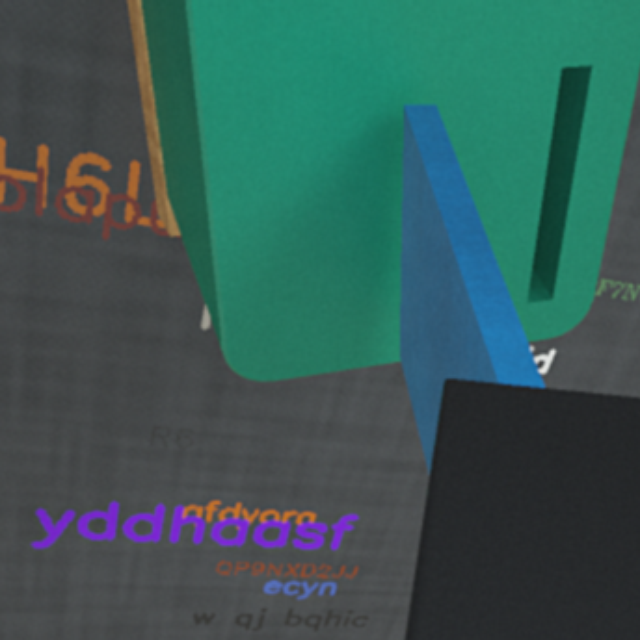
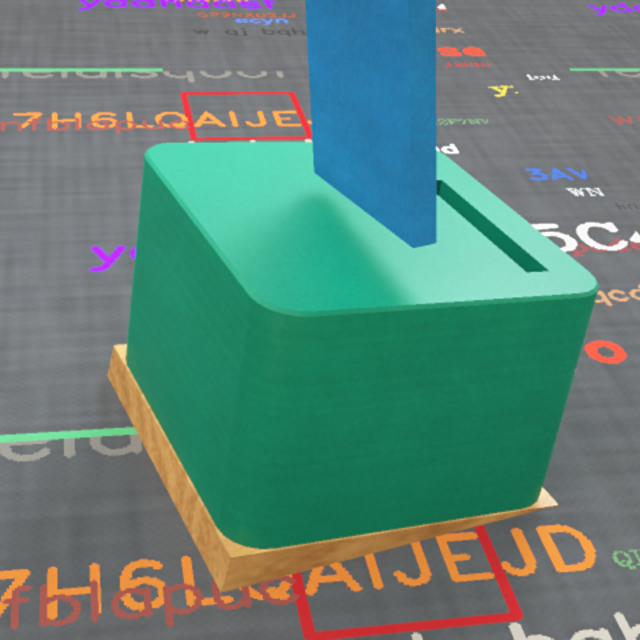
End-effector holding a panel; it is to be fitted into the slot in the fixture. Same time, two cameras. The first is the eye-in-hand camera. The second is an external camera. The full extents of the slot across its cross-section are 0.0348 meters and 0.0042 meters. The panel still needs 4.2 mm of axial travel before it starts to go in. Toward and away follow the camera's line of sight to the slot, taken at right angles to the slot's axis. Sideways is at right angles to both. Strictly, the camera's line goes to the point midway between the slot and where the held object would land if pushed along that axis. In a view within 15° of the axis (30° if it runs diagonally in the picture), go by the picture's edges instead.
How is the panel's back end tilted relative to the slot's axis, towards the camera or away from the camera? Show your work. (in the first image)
Tip at [416, 239]
20 mm back along its center line: [441, 323]
If it were straight, that would be at [468, 334]
The difference has a component of 22.2 px towards the camera
At about 6.38 px/mm, that's 22.2 / 6.38 = 3.5 mm
Its back end leans asin(3.5 / 20) = 10° that way, so its tip points away from the camera
Answer: towards

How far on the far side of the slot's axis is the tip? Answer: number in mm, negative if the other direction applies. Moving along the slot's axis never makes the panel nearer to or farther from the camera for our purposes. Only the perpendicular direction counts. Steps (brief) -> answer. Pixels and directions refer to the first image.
The first image: tip at [416, 239], slot at [556, 194]
The second image: tip at [371, 206], slot at [481, 223]
Let g be the gap along the axis, d the offset away from the first image's camera, and s the offset to the right in the first image
s ≈ -18.8 mm
In the first image it looks -6.7 mm out along the axis: 0.64 g + 0.76 d + 0.07 s = -6.7
In the second image it looks -1.2 mm out along the axis: 0.93 g - 0.14 d + 0.35 s = -1.2
Solving: g = 4.2 mm, d = -10.6 mm
Answer: -10.6

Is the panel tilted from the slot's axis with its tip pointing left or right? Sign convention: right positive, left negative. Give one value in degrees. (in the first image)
5

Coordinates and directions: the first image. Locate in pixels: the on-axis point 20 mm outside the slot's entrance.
[616, 280]

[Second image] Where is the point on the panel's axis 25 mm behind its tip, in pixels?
[366, 42]

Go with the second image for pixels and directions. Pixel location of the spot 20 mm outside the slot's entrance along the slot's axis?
[508, 105]

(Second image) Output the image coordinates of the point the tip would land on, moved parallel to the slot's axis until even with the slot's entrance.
[366, 231]

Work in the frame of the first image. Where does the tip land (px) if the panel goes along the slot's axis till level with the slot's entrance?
[406, 221]

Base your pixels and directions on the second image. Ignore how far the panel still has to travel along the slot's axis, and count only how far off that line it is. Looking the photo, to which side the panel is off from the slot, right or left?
Left
